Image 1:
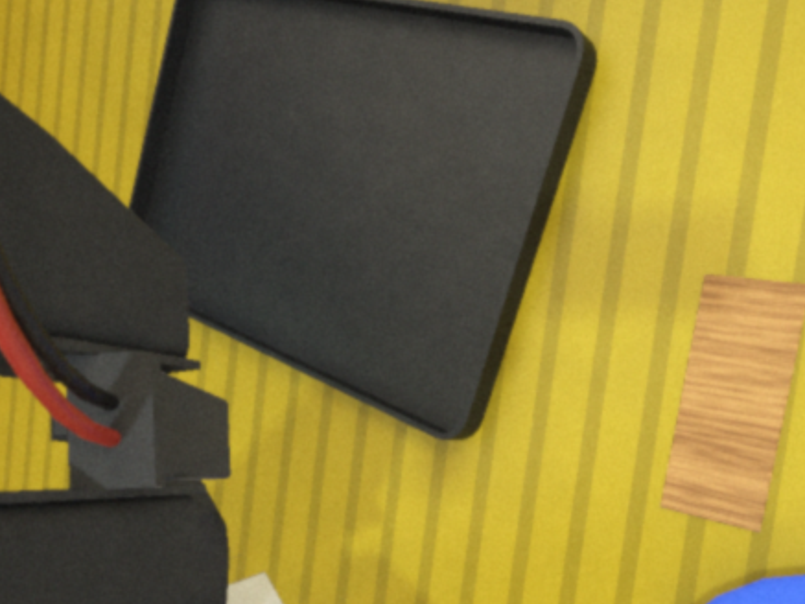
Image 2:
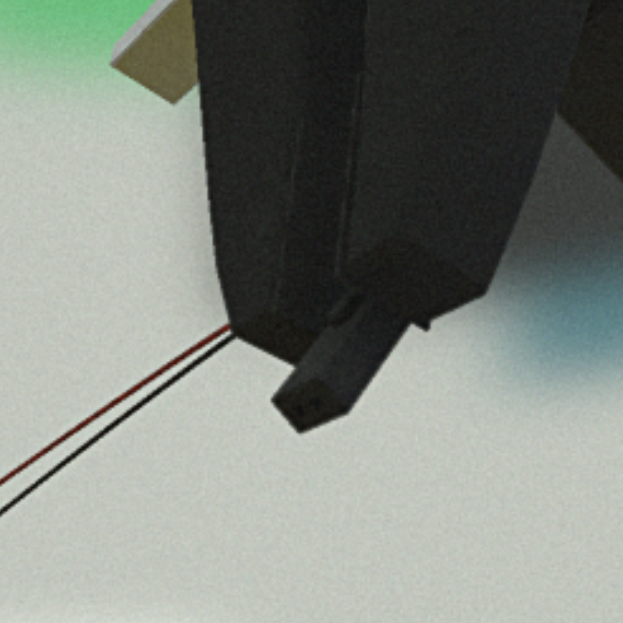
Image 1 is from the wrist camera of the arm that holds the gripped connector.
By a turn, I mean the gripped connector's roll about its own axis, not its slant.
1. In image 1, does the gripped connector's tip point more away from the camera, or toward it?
Away
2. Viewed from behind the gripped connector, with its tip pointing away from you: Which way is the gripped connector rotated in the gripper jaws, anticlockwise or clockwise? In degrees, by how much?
Clockwise, 0.3°
